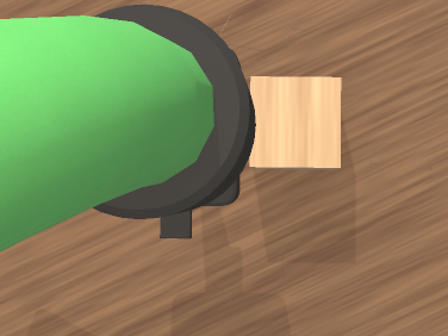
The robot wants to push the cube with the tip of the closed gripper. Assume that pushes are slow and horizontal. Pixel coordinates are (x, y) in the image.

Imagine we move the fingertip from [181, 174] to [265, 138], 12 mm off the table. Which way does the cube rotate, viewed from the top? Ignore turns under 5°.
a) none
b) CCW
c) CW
a

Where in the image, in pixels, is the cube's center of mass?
[294, 125]
